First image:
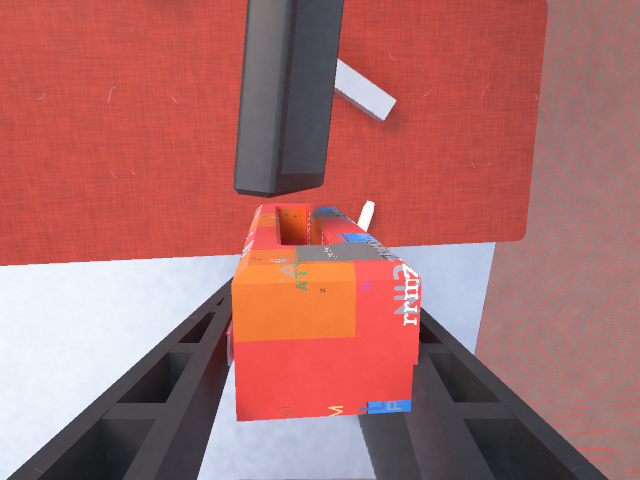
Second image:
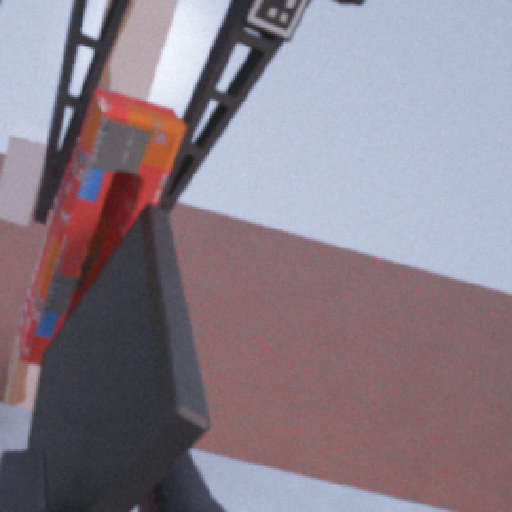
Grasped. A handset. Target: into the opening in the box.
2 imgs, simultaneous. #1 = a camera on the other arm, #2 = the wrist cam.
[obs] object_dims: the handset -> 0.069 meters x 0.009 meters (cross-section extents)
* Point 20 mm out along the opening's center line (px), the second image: (101, 296)
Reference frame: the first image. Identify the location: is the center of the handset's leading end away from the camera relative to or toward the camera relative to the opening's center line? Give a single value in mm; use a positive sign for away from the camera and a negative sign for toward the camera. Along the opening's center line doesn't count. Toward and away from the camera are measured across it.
2.9
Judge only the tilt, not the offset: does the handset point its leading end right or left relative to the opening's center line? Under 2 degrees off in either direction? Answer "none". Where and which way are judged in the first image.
Left
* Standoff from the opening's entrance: 8.0 mm
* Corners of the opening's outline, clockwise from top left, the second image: (114, 171), (143, 179), (80, 354), (55, 349)
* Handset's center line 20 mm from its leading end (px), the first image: (297, 115)
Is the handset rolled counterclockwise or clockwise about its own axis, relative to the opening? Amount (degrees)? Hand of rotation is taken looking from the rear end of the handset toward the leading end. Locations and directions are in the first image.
15 degrees clockwise
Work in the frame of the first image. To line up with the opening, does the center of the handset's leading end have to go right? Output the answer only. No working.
Yes
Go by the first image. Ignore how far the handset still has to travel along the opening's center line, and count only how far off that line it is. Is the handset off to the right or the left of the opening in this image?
The left
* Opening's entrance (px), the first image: (297, 219)
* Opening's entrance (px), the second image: (96, 270)
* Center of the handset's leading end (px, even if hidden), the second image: (100, 289)
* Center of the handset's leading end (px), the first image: (289, 189)
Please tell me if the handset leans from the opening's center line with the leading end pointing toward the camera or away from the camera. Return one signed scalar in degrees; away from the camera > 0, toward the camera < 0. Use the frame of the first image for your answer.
0
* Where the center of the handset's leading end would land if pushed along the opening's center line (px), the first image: (290, 218)
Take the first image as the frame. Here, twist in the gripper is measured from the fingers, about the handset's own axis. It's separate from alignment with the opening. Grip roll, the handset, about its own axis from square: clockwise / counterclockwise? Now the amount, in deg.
31 degrees clockwise
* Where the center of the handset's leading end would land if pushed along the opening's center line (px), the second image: (98, 279)
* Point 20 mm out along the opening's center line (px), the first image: (297, 145)
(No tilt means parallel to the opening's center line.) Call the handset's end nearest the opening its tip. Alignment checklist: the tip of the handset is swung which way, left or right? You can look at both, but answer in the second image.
right
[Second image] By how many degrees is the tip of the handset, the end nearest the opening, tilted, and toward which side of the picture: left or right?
6° to the right
